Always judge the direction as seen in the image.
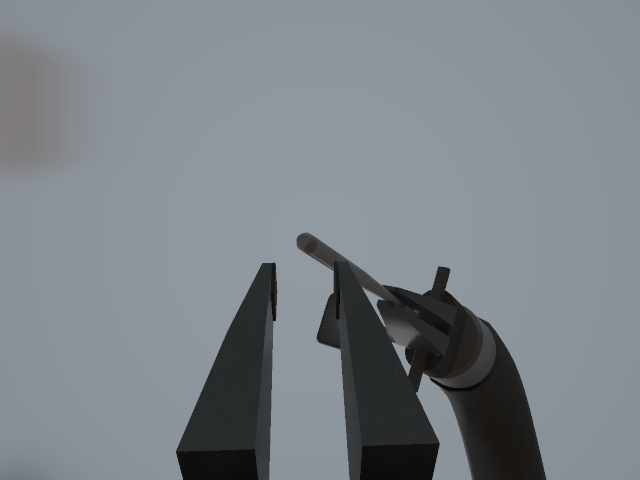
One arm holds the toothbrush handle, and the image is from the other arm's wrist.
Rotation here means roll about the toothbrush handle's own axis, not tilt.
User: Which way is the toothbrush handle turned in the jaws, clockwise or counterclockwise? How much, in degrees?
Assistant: clockwise, 20 degrees
